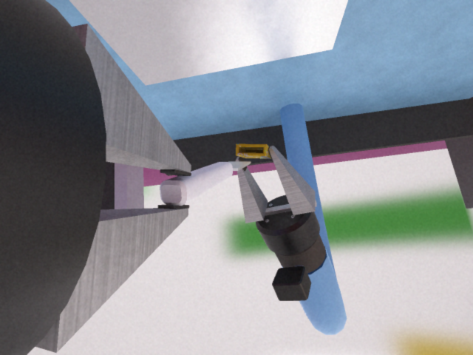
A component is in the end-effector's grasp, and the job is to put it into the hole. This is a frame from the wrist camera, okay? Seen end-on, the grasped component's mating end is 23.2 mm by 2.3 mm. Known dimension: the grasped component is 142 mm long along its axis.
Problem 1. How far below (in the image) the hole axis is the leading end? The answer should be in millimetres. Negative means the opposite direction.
13.4
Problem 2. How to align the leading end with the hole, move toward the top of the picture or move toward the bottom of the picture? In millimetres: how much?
13.4 mm up
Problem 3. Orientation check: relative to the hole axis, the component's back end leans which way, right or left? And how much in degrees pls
1° right
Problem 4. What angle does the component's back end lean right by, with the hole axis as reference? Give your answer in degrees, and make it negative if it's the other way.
1
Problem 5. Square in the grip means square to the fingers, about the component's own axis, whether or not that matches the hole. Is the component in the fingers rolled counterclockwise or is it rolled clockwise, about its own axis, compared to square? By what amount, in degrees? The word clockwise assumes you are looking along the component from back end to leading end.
0°
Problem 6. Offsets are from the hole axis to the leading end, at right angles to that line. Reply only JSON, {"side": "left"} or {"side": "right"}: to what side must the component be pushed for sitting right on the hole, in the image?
{"side": "right"}
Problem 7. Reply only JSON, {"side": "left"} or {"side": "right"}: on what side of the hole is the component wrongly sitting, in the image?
{"side": "left"}
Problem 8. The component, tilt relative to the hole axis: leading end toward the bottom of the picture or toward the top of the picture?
up
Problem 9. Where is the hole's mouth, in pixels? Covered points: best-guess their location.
(250, 149)
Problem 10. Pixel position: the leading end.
(240, 162)
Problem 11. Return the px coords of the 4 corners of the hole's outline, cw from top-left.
(238, 146), (263, 147), (263, 152), (238, 152)
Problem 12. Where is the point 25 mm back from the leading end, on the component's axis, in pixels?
(234, 165)
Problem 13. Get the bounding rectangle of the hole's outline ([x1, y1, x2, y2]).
[238, 146, 263, 152]
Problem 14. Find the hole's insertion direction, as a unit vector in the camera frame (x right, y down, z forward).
[0.28, 0.00, 0.96]
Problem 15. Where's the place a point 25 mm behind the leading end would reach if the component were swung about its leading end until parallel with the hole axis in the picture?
(233, 160)
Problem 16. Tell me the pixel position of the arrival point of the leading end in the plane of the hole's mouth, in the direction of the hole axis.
(242, 162)
